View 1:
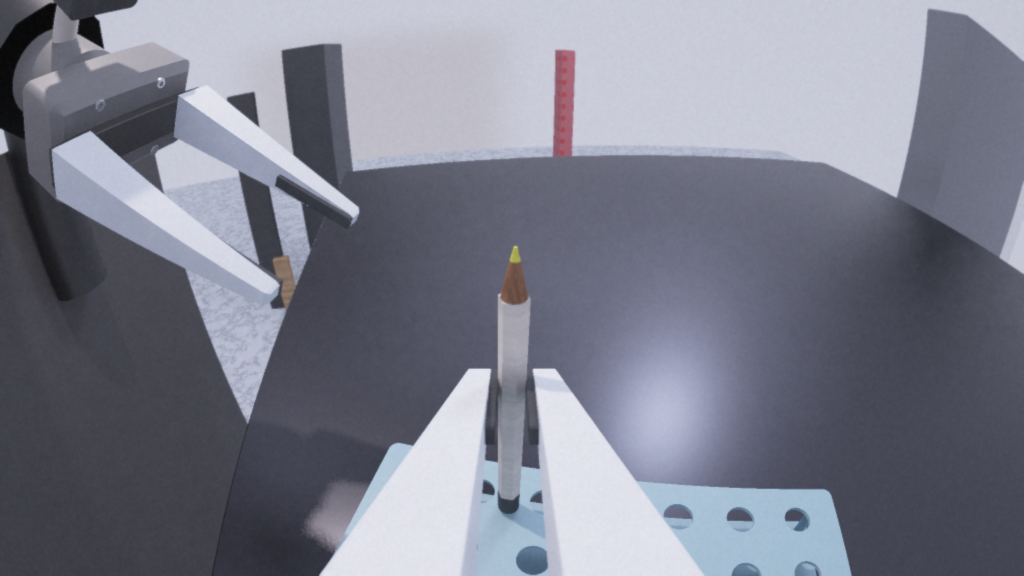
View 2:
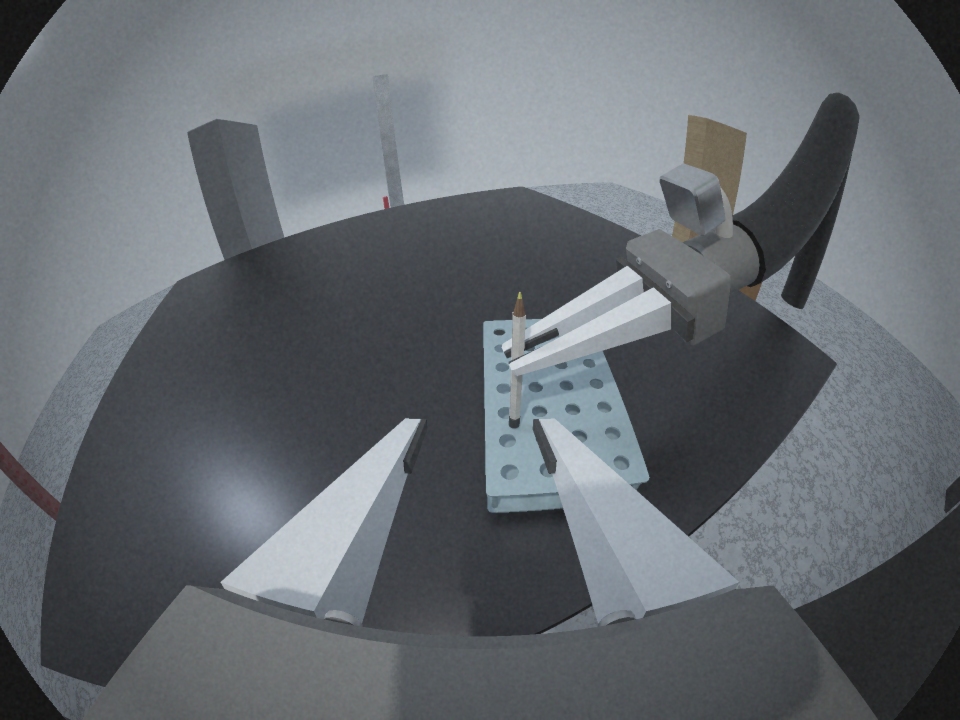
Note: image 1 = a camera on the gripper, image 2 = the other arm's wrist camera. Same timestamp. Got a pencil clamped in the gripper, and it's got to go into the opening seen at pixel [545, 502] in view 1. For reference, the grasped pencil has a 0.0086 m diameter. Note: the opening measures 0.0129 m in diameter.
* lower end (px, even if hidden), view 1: (508, 506)
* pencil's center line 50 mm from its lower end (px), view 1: (510, 426)
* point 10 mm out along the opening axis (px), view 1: (546, 488)
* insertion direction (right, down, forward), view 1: [0.00, 0.86, 0.50]
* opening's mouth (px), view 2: (505, 412)
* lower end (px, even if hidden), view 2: (514, 425)
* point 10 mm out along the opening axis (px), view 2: (505, 404)
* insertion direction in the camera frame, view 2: [0.05, 0.76, 0.65]
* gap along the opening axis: 1.2 mm
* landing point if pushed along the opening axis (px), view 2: (514, 426)
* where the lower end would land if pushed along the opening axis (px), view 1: (508, 508)
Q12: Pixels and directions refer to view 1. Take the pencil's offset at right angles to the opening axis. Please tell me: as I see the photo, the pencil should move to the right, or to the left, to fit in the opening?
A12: To the right
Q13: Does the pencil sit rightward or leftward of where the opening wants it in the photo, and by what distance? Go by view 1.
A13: Leftward, 14.9 mm
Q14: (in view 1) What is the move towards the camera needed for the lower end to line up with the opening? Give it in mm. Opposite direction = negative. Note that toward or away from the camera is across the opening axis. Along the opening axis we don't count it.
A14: -3.6
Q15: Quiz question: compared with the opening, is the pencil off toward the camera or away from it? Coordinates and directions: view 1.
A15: Toward it
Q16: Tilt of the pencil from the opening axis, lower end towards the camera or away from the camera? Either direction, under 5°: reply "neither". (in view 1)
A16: neither
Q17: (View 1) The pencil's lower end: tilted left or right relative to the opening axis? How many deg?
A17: left, 1°
